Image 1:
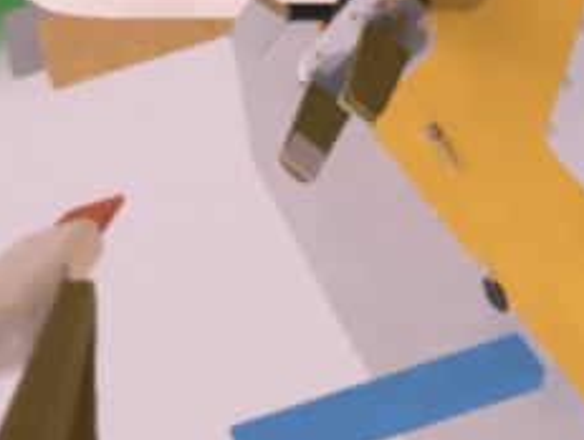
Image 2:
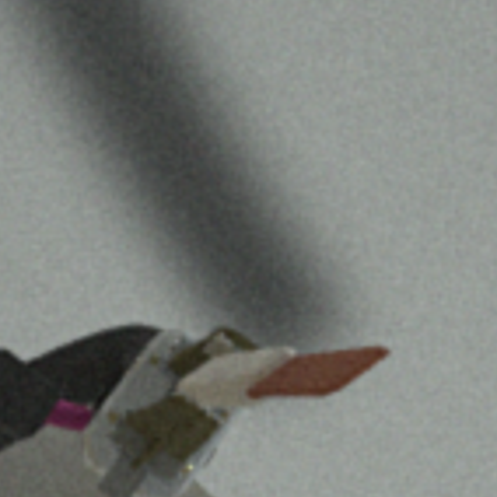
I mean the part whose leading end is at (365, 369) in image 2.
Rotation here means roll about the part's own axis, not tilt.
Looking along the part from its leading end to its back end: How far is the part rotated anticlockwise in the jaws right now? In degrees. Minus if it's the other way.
-18

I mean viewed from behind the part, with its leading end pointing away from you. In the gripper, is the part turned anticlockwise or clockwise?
anticlockwise

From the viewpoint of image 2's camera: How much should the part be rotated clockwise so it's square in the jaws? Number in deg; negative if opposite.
-18

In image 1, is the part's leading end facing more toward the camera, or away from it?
away

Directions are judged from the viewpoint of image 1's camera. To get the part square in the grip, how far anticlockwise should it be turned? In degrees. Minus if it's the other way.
-18
